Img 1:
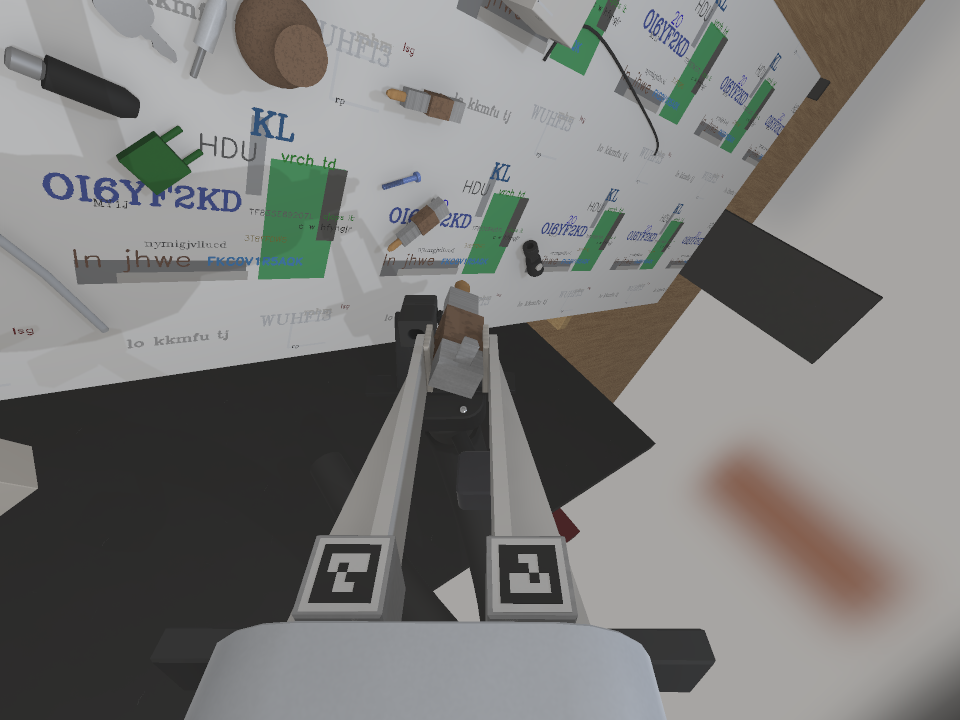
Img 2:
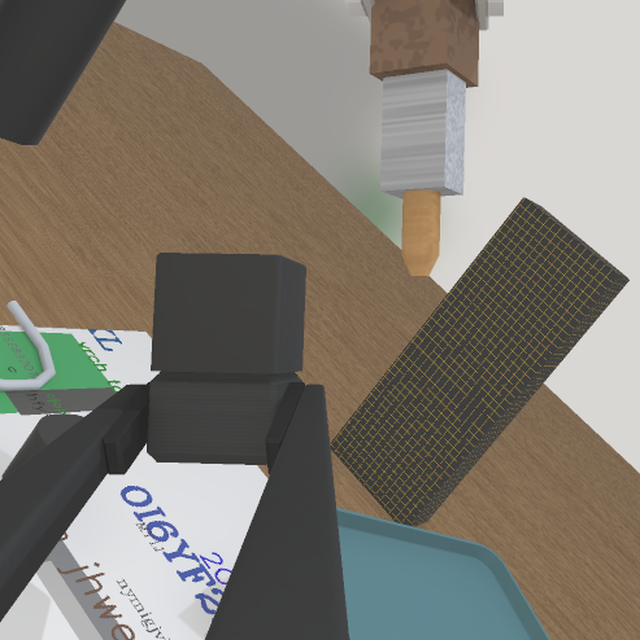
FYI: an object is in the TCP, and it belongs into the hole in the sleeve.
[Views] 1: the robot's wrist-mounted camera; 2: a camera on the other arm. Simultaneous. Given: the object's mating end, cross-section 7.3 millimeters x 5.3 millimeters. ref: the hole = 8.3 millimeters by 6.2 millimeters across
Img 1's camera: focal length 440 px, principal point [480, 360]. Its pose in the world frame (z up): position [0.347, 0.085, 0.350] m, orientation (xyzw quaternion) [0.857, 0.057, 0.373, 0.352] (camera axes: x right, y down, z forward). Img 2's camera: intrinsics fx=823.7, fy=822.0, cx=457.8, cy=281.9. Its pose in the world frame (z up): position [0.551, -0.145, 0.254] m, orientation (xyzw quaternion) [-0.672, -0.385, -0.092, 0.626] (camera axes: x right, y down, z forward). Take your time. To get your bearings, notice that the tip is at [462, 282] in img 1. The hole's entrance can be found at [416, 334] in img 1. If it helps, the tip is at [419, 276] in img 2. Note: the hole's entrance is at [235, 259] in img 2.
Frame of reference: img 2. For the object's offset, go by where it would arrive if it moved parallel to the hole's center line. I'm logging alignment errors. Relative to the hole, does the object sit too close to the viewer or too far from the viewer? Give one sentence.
It sits too far from the viewer.
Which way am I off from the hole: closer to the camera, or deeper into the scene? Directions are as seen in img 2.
Deeper into the scene.
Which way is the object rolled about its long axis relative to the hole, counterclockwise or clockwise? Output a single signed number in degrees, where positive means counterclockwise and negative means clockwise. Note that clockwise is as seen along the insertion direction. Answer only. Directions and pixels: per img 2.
-22.1
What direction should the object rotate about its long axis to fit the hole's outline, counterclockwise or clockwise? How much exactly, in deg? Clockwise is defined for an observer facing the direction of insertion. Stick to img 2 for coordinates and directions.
counterclockwise, 22.1°
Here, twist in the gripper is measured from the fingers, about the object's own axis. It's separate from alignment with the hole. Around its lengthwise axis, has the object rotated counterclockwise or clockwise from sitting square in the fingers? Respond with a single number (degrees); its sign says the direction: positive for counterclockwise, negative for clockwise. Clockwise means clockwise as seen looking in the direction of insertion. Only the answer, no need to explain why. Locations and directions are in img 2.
-22.1
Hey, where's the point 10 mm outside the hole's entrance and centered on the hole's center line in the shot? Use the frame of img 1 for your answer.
[413, 345]
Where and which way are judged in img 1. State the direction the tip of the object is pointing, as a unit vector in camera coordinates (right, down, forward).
[0.00, -0.60, 0.80]
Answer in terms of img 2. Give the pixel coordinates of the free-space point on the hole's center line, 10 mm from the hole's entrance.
[238, 193]
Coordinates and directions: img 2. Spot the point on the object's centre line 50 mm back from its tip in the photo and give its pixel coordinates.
[426, 15]
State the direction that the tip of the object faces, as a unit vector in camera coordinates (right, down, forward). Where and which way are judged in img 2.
[-0.02, 1.00, -0.08]
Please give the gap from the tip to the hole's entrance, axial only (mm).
0.5 mm
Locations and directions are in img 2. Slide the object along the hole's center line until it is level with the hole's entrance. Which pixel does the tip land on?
[419, 278]
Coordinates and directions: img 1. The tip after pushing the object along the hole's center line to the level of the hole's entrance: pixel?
[462, 282]
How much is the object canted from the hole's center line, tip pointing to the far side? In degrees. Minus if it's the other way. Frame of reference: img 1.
0.0
